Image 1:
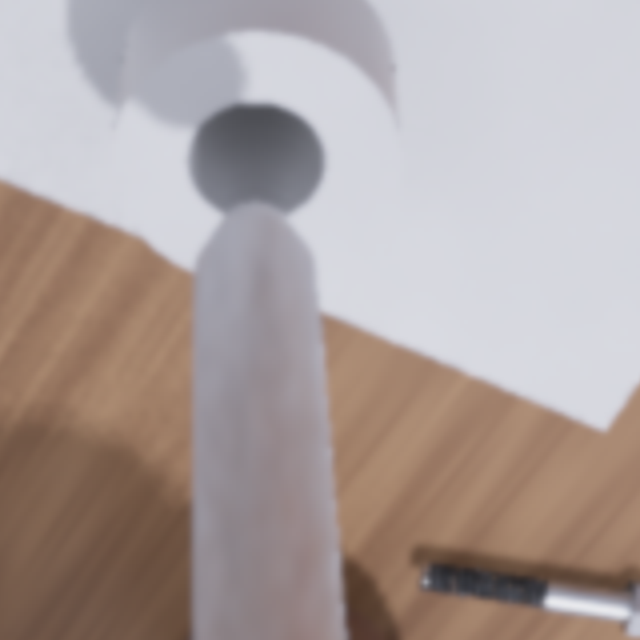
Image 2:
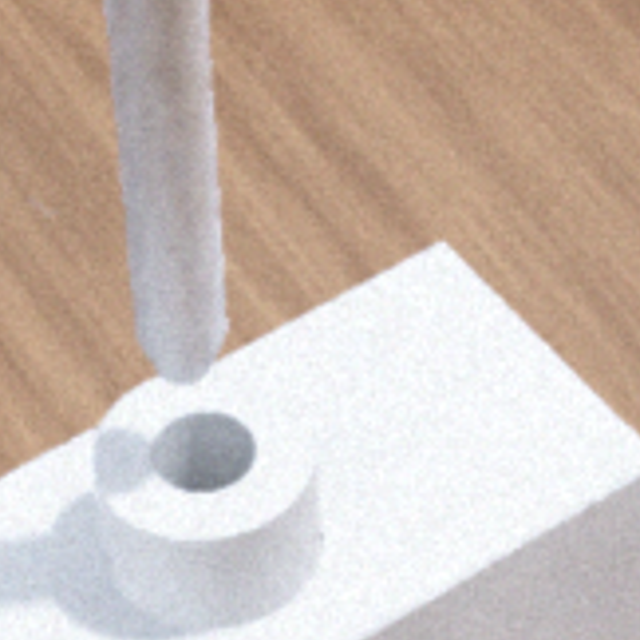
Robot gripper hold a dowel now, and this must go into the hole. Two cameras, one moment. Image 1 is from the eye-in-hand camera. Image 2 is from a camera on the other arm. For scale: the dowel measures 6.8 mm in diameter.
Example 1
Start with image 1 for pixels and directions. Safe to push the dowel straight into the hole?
Not yet. Move the dowel 0.8 mm to the far side. Then slide it straight in.

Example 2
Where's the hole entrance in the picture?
x=256, y=162

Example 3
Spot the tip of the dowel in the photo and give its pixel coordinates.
x=253, y=233

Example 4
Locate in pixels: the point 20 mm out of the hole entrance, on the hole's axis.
x=252, y=349

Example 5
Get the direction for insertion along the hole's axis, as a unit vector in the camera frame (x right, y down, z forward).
[0.00, -0.63, 0.78]

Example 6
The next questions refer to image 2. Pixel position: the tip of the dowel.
x=183, y=365

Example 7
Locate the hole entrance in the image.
x=203, y=451

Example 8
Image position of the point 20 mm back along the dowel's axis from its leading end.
x=168, y=172

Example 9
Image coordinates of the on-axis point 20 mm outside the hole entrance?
x=182, y=274

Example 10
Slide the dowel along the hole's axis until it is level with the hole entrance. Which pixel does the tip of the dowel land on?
x=194, y=448

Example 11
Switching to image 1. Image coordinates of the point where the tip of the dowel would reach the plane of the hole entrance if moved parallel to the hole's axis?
x=255, y=150

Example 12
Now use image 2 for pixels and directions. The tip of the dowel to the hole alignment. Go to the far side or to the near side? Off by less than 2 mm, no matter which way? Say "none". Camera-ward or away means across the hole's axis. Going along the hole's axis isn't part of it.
none
